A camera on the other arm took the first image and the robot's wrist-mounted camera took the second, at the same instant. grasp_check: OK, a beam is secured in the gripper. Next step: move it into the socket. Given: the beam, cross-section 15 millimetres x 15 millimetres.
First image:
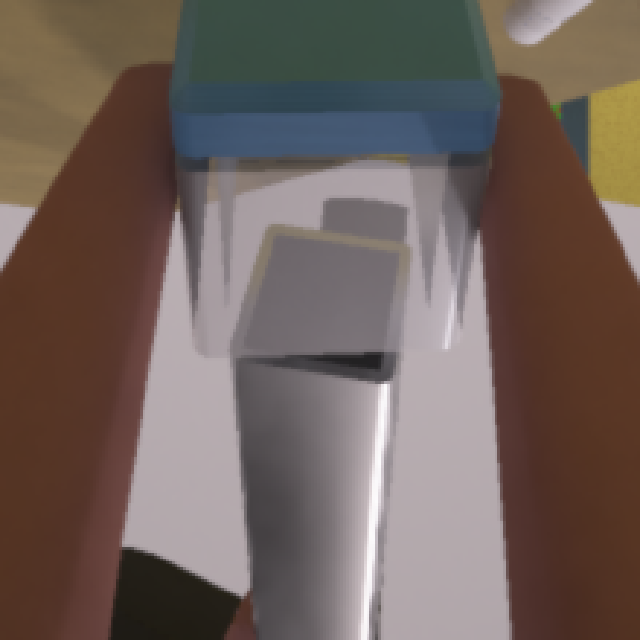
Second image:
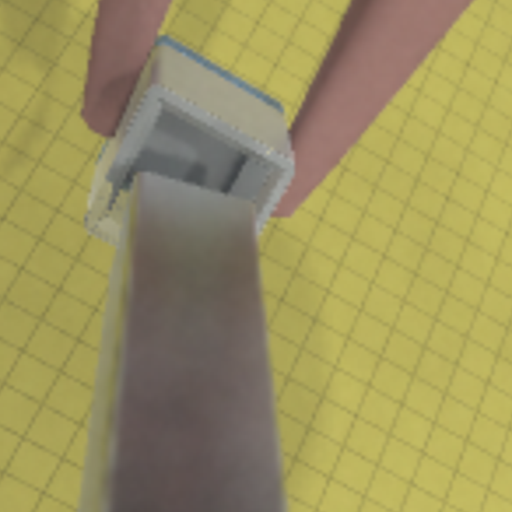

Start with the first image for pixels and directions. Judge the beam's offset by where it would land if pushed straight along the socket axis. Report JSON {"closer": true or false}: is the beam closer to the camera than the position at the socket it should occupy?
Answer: {"closer": false}

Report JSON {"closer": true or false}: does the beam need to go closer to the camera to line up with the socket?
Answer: {"closer": true}

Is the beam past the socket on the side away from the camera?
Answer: Yes
